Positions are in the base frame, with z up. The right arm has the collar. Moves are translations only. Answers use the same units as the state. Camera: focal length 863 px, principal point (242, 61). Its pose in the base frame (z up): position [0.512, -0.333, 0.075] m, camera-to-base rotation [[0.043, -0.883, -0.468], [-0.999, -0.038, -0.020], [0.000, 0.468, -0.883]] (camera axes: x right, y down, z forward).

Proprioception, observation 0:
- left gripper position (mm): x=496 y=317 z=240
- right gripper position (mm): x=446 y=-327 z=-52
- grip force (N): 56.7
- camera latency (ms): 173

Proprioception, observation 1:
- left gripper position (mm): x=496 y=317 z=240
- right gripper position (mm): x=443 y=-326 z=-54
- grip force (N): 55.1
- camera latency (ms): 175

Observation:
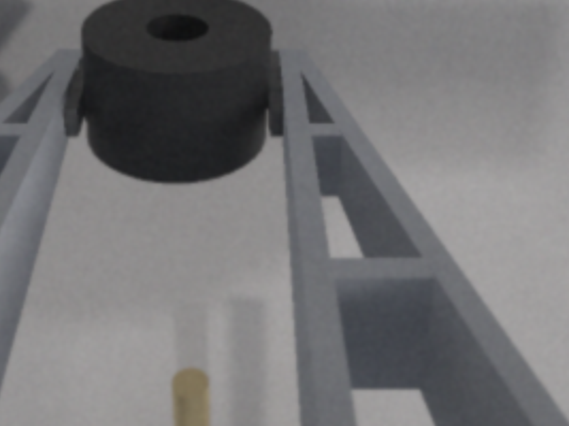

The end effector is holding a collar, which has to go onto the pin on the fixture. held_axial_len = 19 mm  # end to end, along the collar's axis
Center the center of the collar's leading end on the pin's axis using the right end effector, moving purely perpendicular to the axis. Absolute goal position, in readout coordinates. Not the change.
x=443 y=-327 z=-53
